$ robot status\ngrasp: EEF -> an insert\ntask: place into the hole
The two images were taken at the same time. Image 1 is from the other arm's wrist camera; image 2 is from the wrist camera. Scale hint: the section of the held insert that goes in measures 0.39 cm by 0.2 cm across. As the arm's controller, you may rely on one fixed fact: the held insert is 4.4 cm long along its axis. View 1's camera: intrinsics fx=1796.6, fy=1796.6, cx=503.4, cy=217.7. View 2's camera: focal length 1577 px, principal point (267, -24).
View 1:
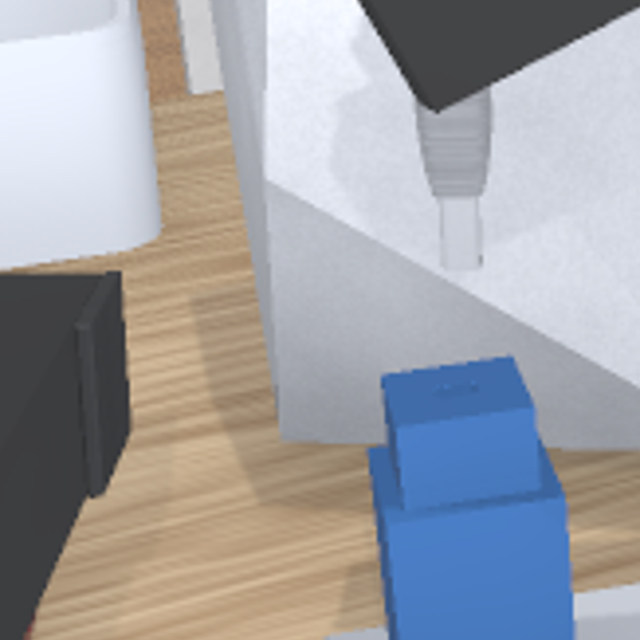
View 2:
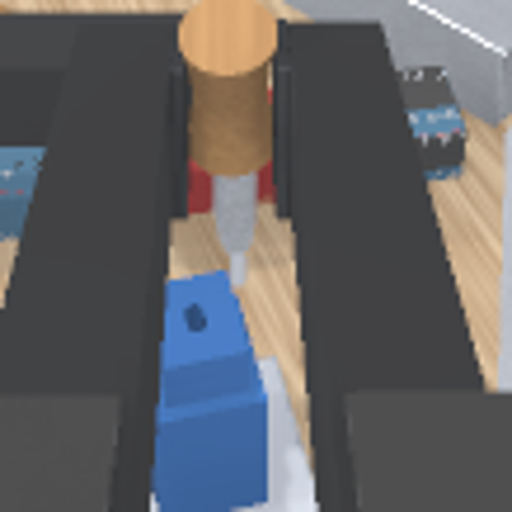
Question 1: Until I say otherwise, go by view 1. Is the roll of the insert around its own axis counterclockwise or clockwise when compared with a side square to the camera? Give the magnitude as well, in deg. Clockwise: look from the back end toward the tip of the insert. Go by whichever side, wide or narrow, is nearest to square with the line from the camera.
Hard to tell from this view: somewhere between 10.0° clockwise and 36.0° counterclockwise. I'd look again from closer, or from another side.
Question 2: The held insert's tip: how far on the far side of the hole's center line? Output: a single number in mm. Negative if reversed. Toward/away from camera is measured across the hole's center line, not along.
5.5
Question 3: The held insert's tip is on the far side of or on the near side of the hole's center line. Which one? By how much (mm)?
Far side, 5.5 mm
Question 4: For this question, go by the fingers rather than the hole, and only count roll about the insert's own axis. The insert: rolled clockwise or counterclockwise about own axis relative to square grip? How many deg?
Unclear from this view: probably between 20.0° clockwise and 17.0° counterclockwise. I'd look again from closer, or from another side.
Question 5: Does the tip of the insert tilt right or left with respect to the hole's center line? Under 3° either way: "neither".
neither
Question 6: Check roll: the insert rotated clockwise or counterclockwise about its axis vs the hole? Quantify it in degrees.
Unclear from this view: somewhere between 36.0° clockwise and 1.0° counterclockwise. A closer look or another angle would help.
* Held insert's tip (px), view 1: (462, 266)
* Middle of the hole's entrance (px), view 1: (455, 390)
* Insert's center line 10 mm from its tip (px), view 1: (457, 171)
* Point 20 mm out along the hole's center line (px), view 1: (438, 198)
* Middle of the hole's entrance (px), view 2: (195, 317)
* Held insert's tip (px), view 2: (238, 274)
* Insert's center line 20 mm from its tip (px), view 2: (233, 174)
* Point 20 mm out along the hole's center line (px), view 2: (191, 220)
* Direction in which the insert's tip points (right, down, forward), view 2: [0.01, 0.72, 0.69]
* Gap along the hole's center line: 10.6 mm
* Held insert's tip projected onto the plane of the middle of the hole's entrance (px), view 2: (238, 324)
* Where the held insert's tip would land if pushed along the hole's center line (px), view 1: (470, 363)
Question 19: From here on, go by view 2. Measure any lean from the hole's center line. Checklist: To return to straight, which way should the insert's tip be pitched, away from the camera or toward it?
The tip should be pitched 1.6° toward the camera.
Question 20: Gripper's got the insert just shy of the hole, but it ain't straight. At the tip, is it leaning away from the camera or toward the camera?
Away
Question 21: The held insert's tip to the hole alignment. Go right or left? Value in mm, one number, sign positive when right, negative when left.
-5.6
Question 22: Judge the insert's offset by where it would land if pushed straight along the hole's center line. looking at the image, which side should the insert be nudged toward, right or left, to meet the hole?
left
